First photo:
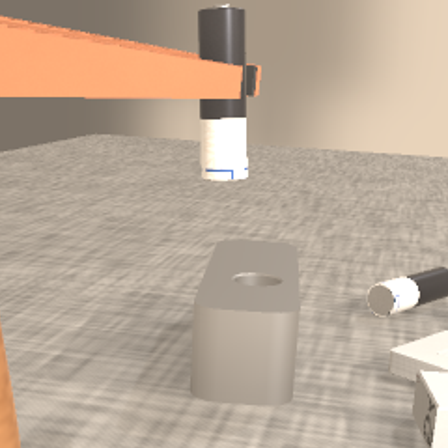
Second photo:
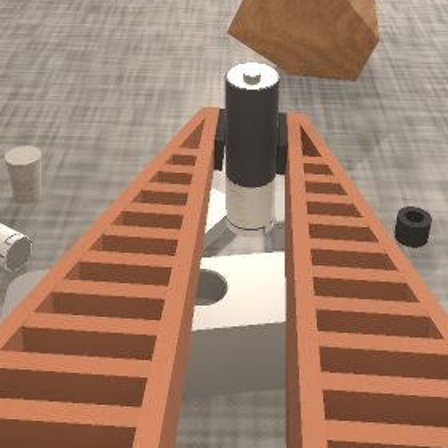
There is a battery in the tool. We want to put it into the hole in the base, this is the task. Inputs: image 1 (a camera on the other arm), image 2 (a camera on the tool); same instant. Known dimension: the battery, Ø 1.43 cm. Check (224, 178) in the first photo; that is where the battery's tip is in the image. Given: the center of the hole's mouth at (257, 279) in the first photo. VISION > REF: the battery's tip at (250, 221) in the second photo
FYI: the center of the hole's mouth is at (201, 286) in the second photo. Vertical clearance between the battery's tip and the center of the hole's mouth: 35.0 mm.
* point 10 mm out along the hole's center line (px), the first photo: (259, 250)
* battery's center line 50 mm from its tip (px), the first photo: (221, 9)
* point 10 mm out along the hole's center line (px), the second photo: (202, 263)
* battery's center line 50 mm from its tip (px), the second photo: (252, 75)
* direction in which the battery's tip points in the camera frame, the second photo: [-0.01, 0.85, 0.52]
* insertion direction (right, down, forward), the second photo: [-0.04, 0.89, 0.45]
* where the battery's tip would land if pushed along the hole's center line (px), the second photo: (245, 310)
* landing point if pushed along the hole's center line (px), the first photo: (218, 286)
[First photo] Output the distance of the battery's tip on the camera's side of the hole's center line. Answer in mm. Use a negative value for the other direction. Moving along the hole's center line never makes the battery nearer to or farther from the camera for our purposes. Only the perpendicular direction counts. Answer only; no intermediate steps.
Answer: 12
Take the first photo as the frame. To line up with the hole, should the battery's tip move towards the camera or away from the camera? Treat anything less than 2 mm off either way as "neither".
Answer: away
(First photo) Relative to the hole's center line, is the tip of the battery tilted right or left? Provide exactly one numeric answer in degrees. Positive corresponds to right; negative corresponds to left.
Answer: 4
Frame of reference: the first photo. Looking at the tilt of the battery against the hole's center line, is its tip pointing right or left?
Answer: right
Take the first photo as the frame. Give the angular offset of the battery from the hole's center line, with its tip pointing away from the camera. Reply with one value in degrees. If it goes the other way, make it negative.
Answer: -3
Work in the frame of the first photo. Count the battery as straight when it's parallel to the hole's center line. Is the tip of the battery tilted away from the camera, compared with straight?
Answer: No
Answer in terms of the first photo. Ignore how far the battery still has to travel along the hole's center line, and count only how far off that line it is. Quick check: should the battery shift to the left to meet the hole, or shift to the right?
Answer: It should shift to the right.
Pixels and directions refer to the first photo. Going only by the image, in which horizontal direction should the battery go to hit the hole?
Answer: Rightward
